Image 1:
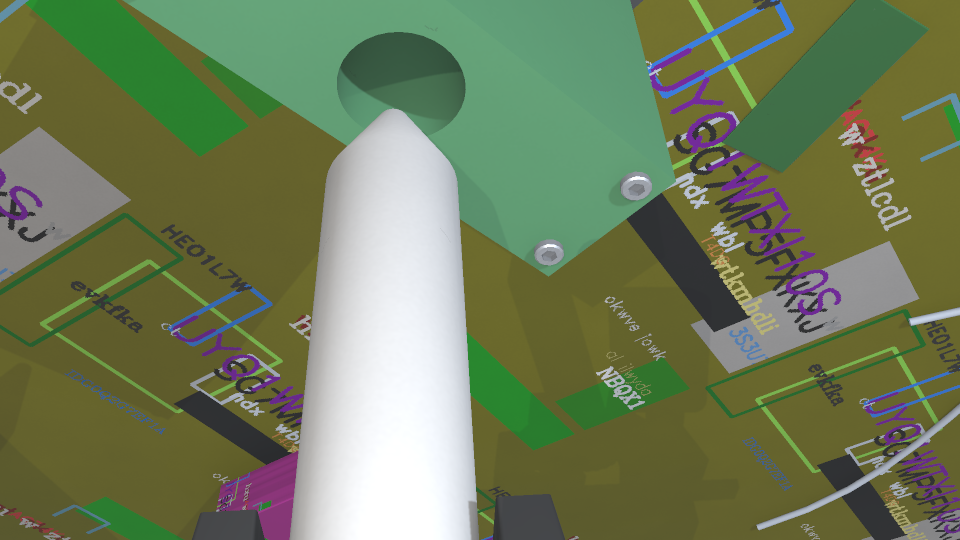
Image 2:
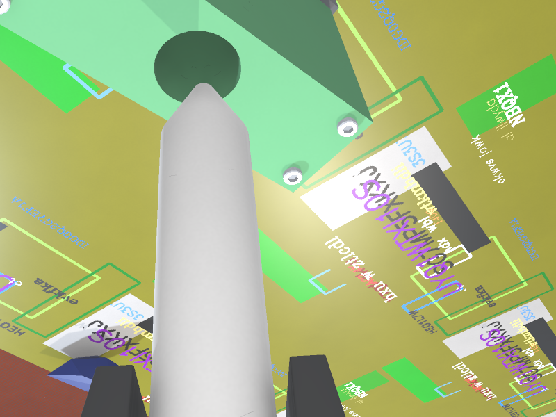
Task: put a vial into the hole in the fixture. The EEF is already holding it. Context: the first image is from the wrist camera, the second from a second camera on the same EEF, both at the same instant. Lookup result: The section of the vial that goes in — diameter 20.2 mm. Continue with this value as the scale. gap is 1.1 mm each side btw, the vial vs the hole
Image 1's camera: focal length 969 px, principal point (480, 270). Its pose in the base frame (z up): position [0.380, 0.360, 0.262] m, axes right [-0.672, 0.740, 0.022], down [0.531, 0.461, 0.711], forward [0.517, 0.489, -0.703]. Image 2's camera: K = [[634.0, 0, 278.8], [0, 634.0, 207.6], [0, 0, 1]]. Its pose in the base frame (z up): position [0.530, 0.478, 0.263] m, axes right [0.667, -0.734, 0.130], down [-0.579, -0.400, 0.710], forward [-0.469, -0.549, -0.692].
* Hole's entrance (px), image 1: (401, 88)
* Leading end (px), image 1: (393, 121)
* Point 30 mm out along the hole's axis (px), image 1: (394, 202)
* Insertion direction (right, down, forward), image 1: [-0.02, -0.71, 0.70]
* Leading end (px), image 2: (203, 91)
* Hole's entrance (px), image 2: (198, 69)
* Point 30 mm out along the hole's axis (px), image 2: (203, 143)
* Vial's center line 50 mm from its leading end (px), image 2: (208, 249)
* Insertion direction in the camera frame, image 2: [-0.13, -0.71, 0.69]
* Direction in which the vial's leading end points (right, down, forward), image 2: [-0.10, -0.74, 0.66]
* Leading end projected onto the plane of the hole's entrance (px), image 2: (201, 69)
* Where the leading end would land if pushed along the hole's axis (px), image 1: (395, 88)
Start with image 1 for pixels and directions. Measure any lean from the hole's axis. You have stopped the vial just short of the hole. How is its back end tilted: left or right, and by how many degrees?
Right, 2°
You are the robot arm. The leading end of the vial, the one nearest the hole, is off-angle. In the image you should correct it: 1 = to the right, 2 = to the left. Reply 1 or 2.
1
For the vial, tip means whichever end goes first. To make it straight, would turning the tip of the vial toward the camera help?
Yes
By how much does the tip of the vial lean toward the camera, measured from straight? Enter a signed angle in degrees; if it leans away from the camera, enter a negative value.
-3°
